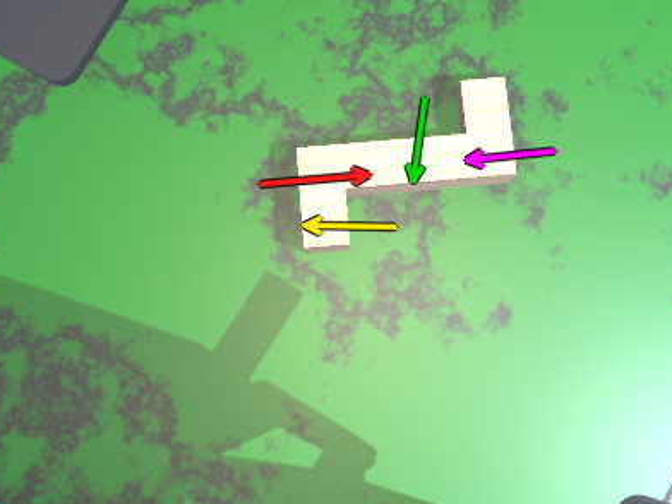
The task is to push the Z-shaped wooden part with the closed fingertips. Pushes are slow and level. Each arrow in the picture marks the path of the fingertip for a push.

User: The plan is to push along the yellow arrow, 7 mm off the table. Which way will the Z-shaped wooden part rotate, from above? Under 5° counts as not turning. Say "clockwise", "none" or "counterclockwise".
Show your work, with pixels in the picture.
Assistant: The push goes from (394, 226) to (305, 225).
In the picture, it goes mostly left.
The center of mass is at (405, 165).
The push's line passes below the center of mass.
Pushing left, below the center of mass, turns it clockwise.
Answer: clockwise
